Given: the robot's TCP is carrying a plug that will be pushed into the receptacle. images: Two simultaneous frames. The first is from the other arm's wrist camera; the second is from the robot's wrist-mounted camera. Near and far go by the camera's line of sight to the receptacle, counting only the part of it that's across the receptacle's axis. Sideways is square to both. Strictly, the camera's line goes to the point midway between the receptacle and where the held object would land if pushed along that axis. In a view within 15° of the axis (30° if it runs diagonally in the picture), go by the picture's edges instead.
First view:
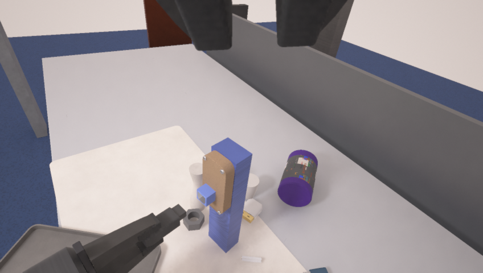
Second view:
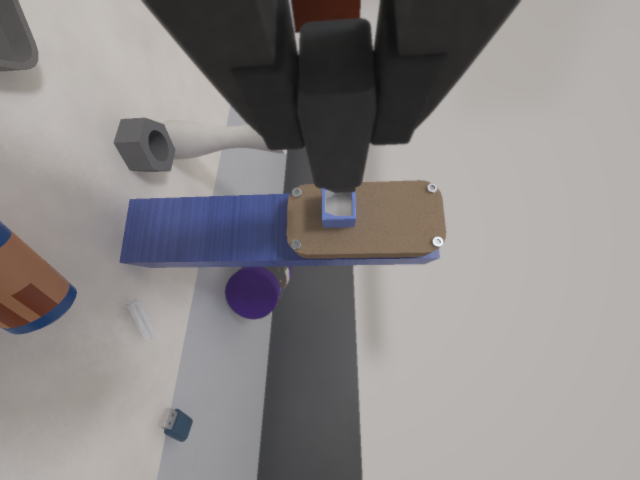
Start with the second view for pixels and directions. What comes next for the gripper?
It's lined up and straight, so guide it straight in.

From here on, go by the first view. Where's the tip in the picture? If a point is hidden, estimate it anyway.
(182, 210)

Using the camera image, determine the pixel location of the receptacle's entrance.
(201, 198)

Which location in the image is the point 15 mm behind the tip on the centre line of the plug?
(171, 218)

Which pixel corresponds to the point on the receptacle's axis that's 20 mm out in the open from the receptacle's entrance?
(188, 207)

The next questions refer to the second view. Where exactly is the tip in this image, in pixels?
(337, 175)

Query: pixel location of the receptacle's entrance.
(338, 201)

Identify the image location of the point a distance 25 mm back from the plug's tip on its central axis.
(337, 137)

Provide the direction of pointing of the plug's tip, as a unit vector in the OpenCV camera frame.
[0.08, 0.22, 0.97]

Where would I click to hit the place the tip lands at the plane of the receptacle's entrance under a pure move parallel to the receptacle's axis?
(338, 201)

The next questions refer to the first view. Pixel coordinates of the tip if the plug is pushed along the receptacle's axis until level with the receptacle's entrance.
(201, 198)
